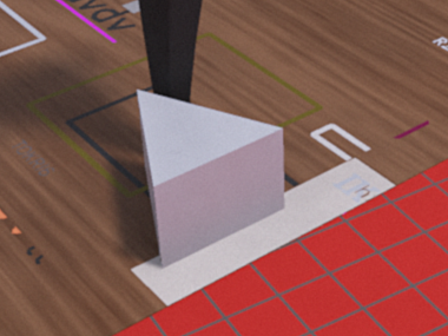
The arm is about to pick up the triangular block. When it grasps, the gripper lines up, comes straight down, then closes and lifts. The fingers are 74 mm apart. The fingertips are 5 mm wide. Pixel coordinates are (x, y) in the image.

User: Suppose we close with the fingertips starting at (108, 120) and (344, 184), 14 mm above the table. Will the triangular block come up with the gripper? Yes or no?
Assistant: Yes
